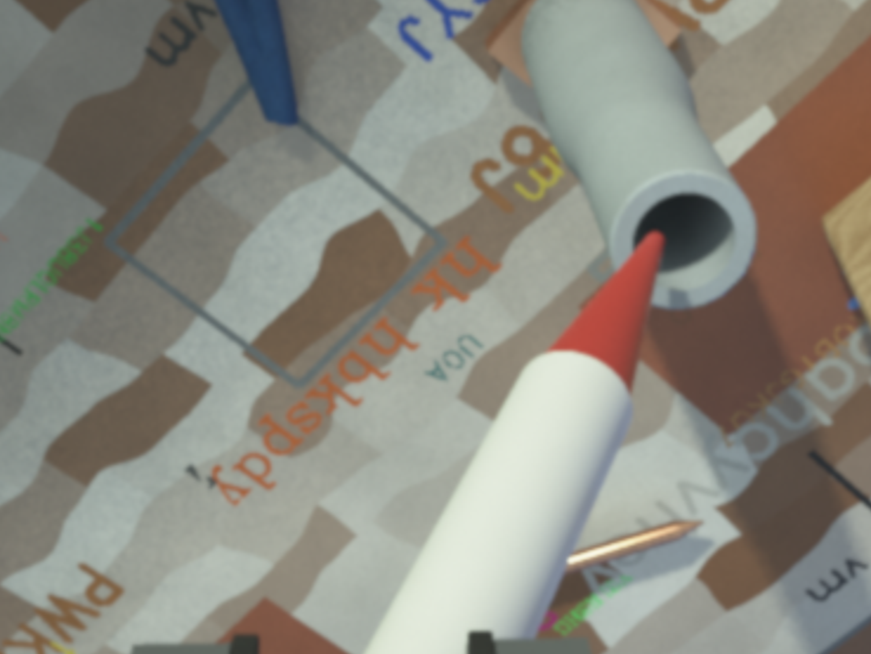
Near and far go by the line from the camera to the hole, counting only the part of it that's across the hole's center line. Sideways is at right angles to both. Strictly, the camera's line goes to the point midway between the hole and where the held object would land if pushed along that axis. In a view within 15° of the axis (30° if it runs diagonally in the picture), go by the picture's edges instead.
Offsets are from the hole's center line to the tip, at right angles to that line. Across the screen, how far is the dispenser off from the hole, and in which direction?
2.8 mm to the left
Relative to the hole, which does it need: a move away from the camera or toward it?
away
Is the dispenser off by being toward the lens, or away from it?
Toward the lens, 3.8 mm.
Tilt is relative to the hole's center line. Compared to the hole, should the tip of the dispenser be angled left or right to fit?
Left.
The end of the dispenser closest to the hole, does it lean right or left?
It leans right.
